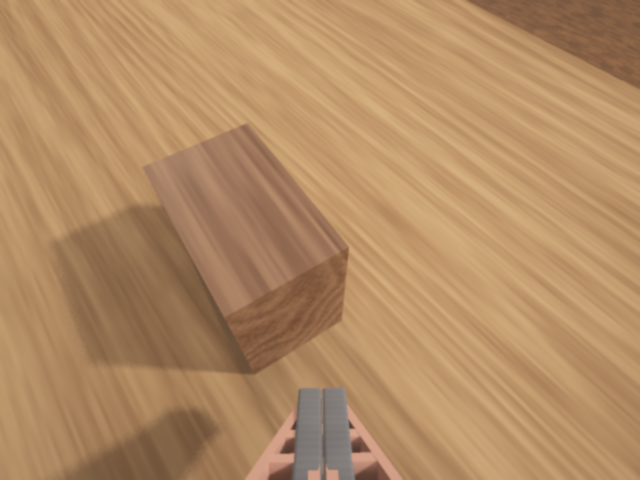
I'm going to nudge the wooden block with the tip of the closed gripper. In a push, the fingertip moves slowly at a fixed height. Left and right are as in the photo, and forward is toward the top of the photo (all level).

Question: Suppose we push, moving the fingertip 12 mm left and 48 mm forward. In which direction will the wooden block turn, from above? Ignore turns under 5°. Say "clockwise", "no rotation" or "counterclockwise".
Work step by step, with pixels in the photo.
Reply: The push goes from [322, 403] to [290, 270].
In the photo, it goes mostly up.
The center of mass is at [251, 251]. Projected to the push's height, it's at [246, 232].
The push's line passes right of the center of mass.
Pushing up, right of the center of mass, turns it counterclockwise.
Answer: counterclockwise

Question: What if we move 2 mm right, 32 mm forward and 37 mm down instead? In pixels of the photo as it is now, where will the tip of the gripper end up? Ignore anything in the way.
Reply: [326, 343]

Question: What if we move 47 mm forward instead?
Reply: [321, 274]

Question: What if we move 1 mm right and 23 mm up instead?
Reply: [323, 385]

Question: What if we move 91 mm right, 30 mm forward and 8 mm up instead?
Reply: [590, 304]

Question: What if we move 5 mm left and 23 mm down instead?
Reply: [309, 416]

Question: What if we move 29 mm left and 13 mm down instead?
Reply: [239, 411]

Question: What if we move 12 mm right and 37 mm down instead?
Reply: [352, 422]

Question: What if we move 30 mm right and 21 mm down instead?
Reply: [404, 415]
